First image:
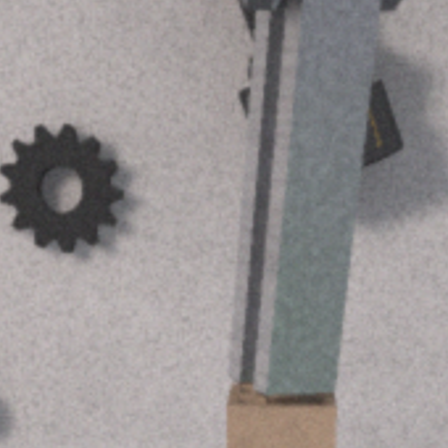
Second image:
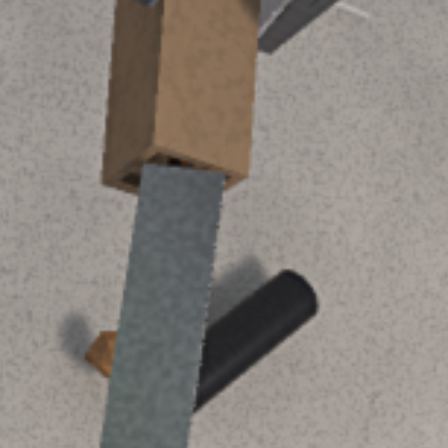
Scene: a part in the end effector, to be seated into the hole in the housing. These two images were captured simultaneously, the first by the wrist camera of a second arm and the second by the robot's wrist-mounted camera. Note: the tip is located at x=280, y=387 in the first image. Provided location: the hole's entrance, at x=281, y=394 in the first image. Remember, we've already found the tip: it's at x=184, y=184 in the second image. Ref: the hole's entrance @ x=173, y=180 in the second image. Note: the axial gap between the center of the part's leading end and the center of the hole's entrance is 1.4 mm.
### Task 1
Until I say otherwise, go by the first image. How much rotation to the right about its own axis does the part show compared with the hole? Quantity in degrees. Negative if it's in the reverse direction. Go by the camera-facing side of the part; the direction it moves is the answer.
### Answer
+30.5
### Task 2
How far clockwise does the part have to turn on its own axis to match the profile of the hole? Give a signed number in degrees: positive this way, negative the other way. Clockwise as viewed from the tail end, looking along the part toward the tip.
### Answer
+30.5
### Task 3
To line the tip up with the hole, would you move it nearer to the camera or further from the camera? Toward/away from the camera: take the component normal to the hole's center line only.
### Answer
Further
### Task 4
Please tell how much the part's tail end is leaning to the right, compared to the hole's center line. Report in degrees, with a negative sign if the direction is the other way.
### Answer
+4.8
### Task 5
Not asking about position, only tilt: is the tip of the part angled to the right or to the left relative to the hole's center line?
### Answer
Left
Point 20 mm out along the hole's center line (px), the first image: x=284, y=224
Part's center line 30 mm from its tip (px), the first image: x=306, y=118
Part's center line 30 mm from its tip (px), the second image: x=148, y=427
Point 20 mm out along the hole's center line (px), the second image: x=161, y=341
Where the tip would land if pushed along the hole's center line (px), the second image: x=185, y=173
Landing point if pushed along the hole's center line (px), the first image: x=280, y=399
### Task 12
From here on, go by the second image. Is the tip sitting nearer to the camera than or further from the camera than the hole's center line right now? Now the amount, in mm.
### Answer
Nearer, 2.0 mm
